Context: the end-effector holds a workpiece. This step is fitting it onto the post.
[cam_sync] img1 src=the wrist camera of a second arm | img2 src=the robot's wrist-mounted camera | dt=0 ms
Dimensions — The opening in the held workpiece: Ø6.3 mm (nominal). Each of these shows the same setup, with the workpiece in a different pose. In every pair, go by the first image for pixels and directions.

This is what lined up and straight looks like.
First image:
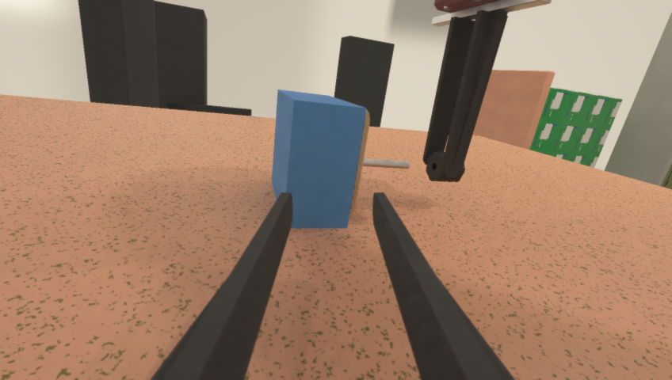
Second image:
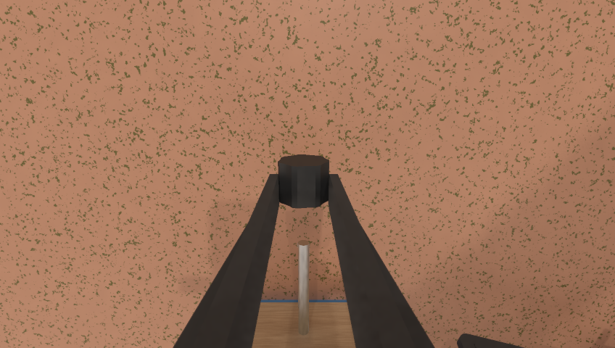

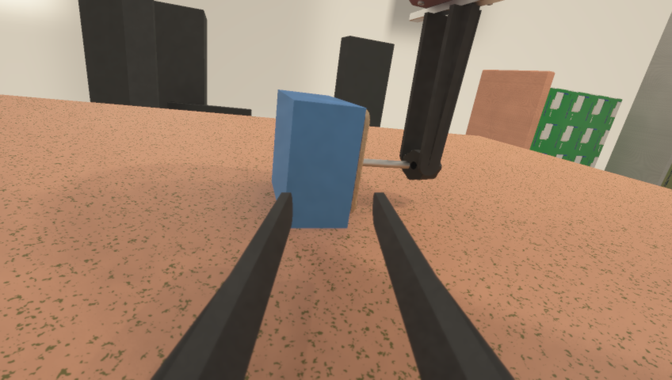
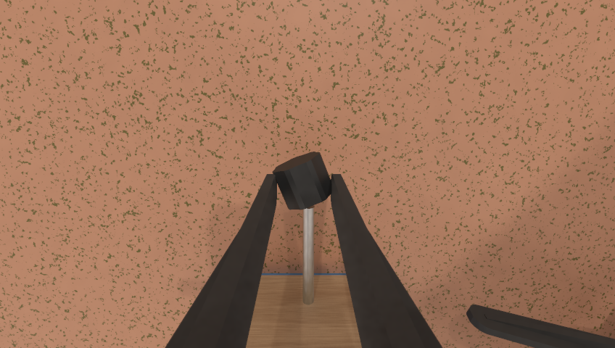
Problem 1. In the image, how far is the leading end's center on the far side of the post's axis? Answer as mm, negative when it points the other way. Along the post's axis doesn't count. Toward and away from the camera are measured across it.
-1.2
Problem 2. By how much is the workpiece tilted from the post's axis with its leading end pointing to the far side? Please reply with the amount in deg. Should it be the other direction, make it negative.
-22
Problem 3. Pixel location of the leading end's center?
(413, 165)
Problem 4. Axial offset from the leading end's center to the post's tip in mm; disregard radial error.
4.5 mm

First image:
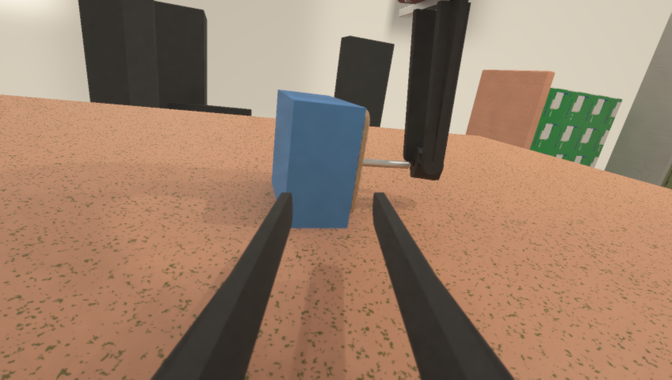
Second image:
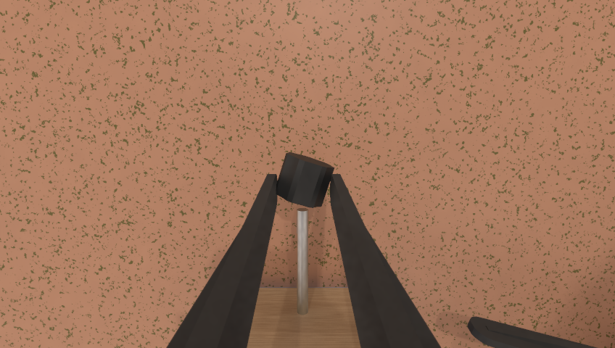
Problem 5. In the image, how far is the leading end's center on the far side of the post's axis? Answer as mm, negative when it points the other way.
1.8
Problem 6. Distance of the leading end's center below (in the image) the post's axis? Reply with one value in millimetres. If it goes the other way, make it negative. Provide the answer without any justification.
-2.3
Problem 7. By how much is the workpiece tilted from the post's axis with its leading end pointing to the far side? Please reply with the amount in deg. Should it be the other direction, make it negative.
17
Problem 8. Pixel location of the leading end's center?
(413, 162)
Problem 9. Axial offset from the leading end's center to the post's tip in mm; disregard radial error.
6.4 mm

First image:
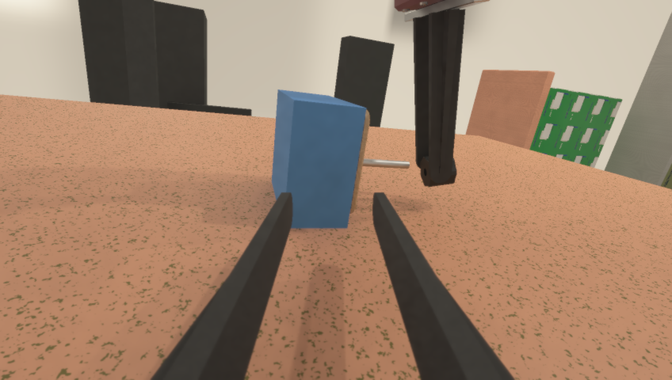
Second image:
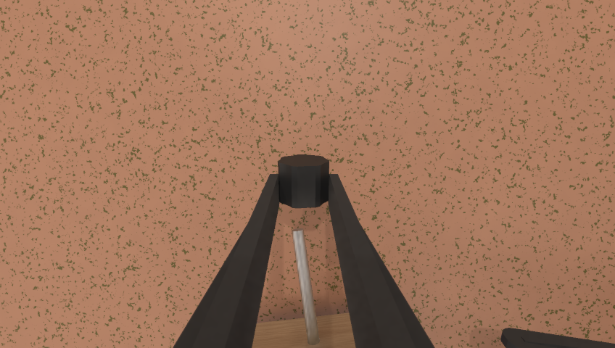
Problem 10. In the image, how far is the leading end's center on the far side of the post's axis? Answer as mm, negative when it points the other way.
-3.6
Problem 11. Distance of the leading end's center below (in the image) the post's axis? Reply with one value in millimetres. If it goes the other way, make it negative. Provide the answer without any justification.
4.9
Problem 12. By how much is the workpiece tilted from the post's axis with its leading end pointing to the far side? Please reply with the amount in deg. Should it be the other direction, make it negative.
12
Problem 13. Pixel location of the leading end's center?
(425, 172)
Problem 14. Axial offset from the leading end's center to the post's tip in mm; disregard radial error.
14.1 mm

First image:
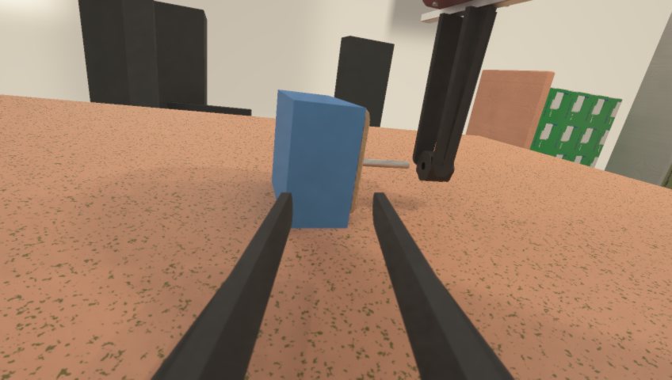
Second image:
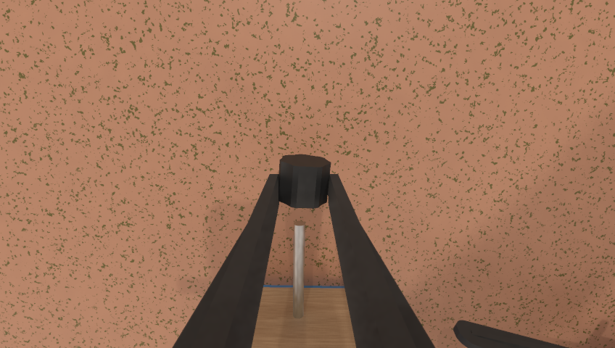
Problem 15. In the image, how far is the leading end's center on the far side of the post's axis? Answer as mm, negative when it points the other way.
-1.2
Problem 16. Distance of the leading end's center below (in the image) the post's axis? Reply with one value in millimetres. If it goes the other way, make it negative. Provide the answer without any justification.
0.0
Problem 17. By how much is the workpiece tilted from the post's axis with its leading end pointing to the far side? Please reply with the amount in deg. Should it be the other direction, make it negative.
3
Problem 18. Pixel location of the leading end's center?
(423, 166)
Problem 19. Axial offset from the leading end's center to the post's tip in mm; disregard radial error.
13.4 mm

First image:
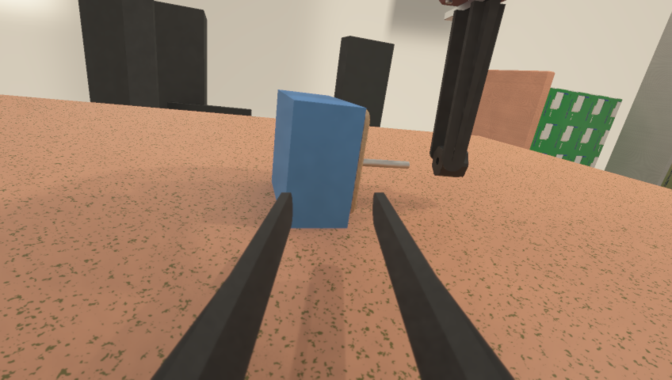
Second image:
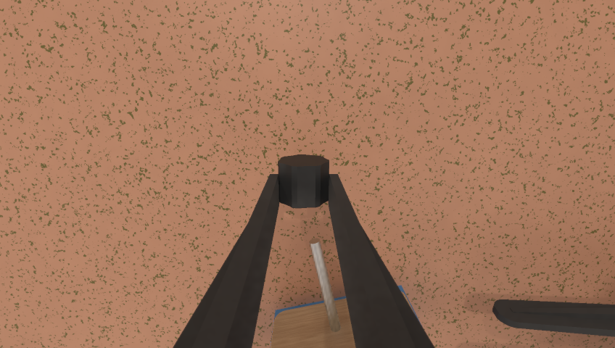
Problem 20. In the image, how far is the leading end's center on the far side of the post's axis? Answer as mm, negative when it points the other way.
-1.3
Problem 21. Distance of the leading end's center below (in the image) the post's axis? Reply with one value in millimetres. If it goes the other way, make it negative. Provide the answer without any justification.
-4.8
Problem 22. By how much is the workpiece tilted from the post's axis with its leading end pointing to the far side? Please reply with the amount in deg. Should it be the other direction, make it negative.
13
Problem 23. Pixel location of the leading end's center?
(437, 161)
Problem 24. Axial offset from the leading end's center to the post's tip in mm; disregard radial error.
26.1 mm
